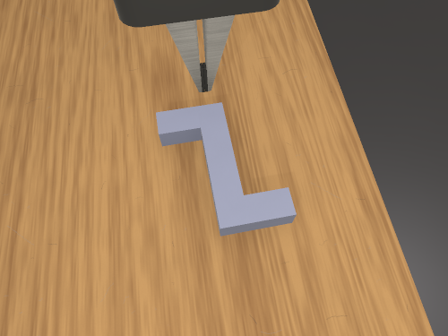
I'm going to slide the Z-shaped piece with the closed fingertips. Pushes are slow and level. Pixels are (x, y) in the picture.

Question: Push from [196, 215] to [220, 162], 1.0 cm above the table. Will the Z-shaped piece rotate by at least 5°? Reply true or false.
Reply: true
